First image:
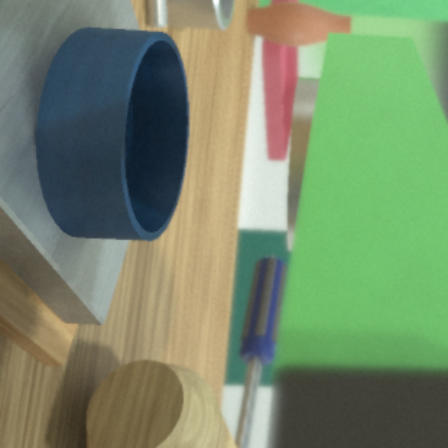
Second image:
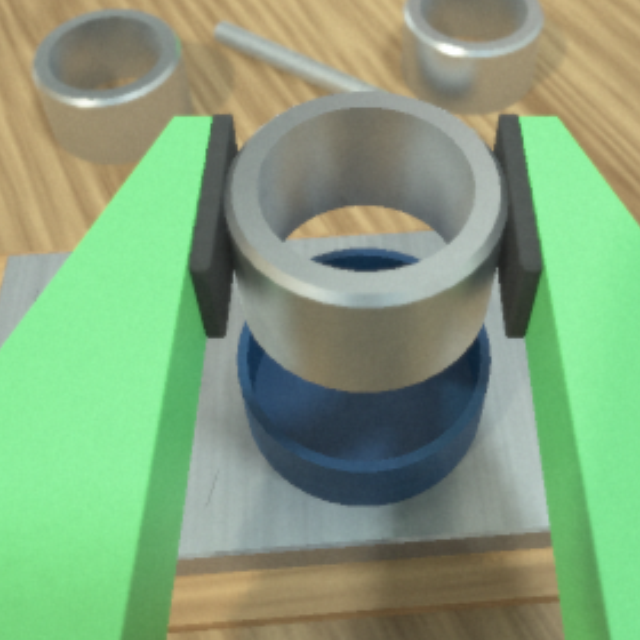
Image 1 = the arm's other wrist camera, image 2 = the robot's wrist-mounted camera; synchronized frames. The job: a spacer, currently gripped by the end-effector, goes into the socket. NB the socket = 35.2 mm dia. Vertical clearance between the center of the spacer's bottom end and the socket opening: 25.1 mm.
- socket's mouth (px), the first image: (161, 136)
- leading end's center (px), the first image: (295, 163)
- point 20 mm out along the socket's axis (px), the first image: (269, 142)
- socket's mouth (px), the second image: (363, 349)
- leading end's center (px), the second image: (364, 279)
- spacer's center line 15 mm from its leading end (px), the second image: (365, 202)
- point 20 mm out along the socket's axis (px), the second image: (363, 272)
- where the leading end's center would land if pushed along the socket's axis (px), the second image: (365, 376)
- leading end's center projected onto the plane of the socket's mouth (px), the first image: (155, 156)
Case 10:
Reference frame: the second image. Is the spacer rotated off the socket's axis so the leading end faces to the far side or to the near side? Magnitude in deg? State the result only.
0°
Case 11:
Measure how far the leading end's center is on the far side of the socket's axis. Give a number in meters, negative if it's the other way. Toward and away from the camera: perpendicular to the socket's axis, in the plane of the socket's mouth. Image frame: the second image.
-0.005
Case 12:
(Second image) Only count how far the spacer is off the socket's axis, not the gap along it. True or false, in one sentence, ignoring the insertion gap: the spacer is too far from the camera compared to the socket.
False, it is not too far from the camera.
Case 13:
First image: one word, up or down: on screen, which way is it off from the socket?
down
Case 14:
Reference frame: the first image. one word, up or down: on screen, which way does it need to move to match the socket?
up
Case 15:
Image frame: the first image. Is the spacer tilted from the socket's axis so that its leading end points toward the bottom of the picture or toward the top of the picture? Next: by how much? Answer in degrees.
0°
